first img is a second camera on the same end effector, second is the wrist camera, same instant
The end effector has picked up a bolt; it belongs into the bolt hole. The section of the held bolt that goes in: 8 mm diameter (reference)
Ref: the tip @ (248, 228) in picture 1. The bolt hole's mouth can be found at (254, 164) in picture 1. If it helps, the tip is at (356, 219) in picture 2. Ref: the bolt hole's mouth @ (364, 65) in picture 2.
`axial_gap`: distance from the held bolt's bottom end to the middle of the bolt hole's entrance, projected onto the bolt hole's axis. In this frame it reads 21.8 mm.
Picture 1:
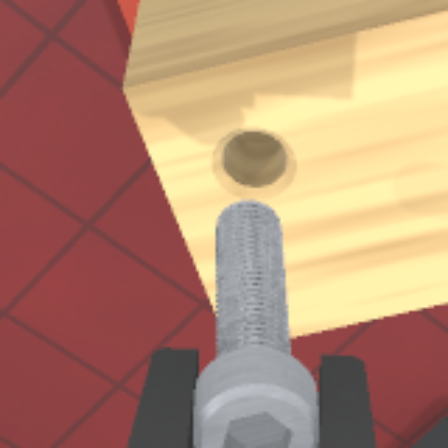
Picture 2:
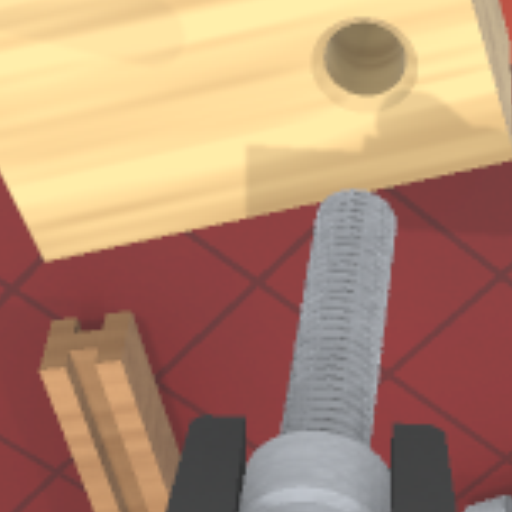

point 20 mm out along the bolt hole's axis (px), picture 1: (249, 250)
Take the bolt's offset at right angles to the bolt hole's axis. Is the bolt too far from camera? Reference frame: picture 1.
No
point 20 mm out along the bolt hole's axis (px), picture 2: (358, 170)
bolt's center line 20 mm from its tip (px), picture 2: (336, 359)
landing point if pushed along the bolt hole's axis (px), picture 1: (254, 134)
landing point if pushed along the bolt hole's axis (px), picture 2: (363, 104)
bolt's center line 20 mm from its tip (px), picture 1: (252, 317)
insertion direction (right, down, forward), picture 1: [-0.07, -0.65, 0.76]
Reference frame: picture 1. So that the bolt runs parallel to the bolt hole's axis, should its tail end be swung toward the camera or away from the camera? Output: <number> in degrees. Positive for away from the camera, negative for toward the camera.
5
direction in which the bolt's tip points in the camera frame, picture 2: [0.01, -0.73, 0.68]
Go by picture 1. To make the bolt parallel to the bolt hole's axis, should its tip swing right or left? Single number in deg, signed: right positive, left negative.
3
